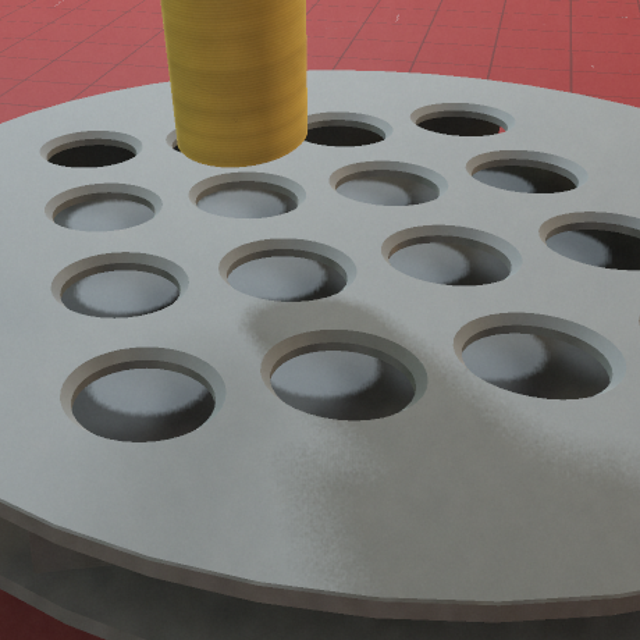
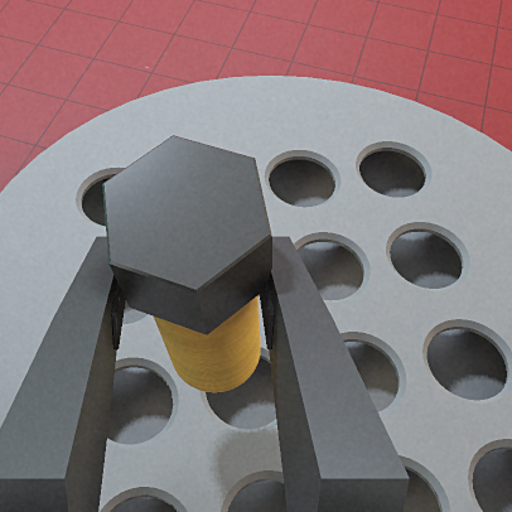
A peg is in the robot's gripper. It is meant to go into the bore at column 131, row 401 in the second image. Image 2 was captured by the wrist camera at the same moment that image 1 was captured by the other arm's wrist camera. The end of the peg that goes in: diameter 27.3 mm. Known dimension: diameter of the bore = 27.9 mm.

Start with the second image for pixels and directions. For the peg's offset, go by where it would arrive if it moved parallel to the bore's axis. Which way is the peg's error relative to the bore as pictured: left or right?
Right

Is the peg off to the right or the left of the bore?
It's off to the right.

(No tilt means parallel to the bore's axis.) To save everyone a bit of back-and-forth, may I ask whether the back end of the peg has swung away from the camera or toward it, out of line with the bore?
Toward

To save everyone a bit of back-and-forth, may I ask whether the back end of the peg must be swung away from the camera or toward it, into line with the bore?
Away

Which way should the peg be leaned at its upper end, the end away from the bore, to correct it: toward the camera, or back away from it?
Back away from it

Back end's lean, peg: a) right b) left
b

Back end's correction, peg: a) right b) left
a

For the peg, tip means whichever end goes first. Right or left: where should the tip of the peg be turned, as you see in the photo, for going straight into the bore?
left

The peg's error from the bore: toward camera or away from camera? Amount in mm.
Away from camera, 1.2 mm.

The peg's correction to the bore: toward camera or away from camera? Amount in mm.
Toward camera, 1.2 mm.

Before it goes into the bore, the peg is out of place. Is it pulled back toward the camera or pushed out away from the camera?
Pushed out
